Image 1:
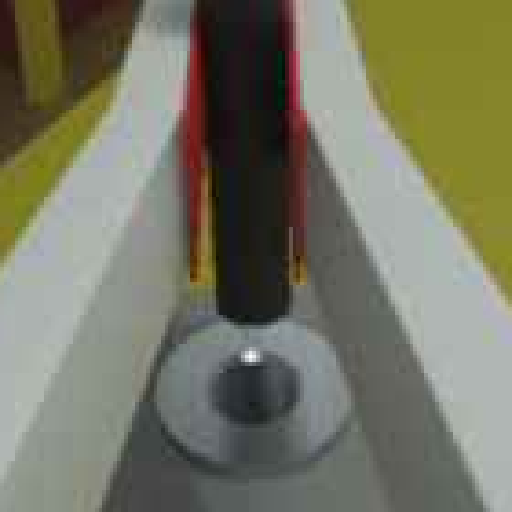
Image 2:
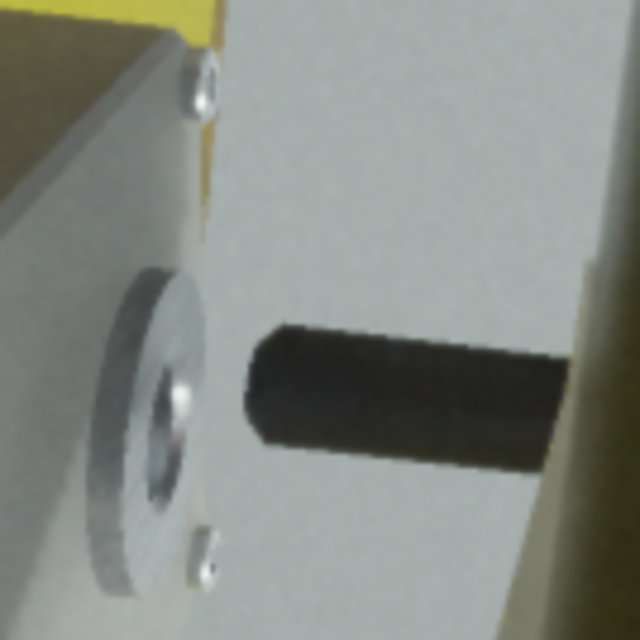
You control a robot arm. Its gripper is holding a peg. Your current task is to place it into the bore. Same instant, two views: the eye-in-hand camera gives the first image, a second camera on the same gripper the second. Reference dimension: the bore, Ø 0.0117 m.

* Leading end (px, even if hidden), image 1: (253, 308)
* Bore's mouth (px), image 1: (253, 386)
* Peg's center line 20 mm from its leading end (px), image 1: (249, 197)
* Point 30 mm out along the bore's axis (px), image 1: (245, 205)
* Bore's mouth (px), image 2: (168, 432)
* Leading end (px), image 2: (255, 381)
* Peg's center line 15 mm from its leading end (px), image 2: (424, 401)
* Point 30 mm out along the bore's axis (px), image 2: (534, 461)
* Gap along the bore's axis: 5.0 mm
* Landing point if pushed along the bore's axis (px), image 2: (196, 377)
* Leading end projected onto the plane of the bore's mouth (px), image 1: (255, 336)

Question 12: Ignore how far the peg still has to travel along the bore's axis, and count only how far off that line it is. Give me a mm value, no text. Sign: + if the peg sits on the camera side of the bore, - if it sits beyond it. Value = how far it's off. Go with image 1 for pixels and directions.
-9.6

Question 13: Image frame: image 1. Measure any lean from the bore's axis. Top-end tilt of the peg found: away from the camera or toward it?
The top end is tilted 3° toward the camera.

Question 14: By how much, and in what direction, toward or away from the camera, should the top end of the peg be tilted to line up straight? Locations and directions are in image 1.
3° away from the camera

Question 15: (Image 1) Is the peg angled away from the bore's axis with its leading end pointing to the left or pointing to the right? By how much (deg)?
0 deg
